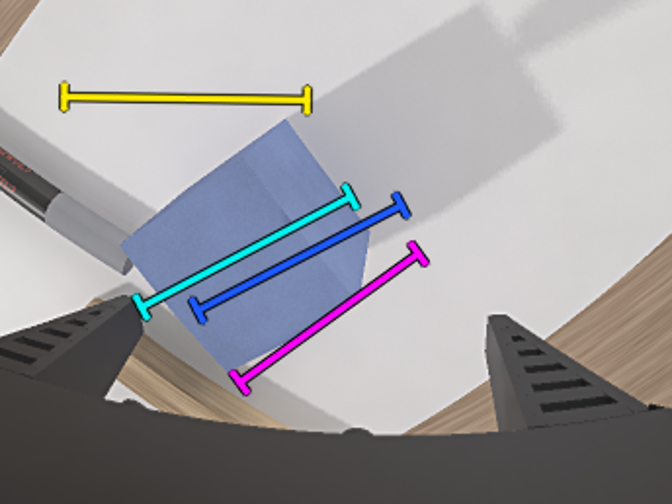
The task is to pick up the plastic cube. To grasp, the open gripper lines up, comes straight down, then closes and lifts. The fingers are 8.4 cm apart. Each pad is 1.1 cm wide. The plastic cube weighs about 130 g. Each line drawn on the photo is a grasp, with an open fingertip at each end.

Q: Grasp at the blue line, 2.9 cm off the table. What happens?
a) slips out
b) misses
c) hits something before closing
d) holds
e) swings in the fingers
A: d
